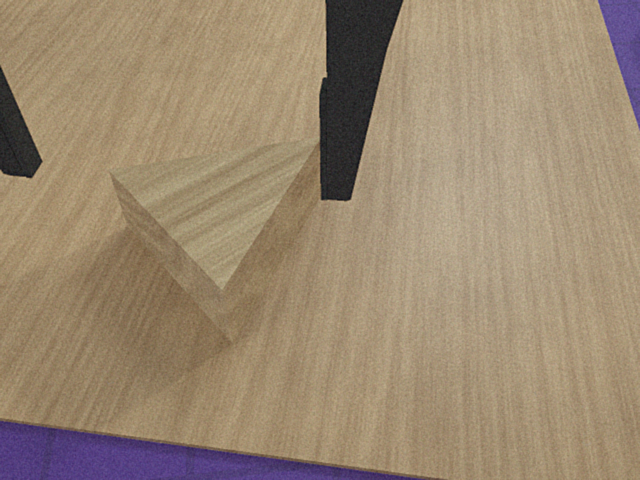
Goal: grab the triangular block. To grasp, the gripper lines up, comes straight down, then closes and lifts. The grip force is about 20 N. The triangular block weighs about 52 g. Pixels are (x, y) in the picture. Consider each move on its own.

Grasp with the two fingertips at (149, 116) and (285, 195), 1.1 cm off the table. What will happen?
A finger hits the triangular block on the way in.

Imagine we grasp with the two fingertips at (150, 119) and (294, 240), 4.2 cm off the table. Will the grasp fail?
Yes
